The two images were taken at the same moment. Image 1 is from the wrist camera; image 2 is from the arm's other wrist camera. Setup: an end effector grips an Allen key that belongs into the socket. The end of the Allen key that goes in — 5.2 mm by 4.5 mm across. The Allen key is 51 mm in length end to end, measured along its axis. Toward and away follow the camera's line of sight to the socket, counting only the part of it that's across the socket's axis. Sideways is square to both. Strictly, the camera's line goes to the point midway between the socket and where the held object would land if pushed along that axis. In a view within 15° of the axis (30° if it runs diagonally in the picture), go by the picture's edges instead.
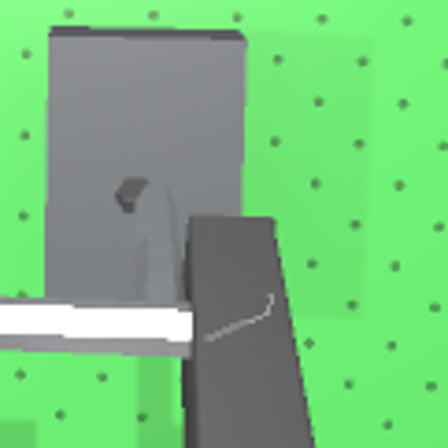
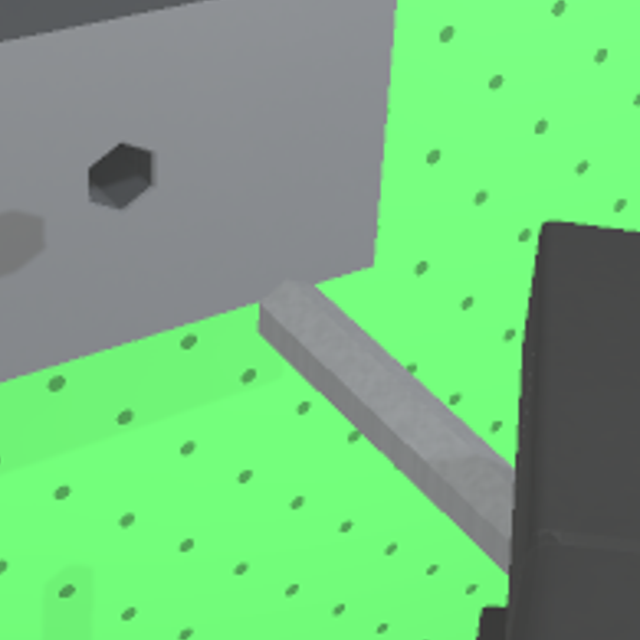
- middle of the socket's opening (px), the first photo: (135, 197)
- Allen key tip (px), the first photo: (155, 201)
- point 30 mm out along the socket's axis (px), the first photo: (142, 258)
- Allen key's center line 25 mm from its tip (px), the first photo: (158, 257)
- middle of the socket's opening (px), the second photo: (122, 178)
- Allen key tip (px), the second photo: (284, 306)
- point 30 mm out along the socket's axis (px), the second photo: (356, 413)
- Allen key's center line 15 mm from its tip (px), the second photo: (409, 424)
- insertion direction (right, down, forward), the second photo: [-0.64, -0.59, 0.49]
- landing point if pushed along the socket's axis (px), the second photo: (166, 190)
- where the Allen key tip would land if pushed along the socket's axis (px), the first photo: (150, 172)
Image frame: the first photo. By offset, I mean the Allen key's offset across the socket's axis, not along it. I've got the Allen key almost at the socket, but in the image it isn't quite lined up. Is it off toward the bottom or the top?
top
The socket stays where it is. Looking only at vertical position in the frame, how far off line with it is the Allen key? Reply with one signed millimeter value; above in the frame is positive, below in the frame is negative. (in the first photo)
+4 mm
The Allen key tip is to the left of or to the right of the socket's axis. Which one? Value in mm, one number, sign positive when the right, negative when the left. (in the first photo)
+2
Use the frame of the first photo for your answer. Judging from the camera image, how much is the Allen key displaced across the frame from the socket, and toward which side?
2 mm toward the right
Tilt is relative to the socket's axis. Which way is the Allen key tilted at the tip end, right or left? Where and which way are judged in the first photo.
Right
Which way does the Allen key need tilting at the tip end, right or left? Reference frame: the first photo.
Left
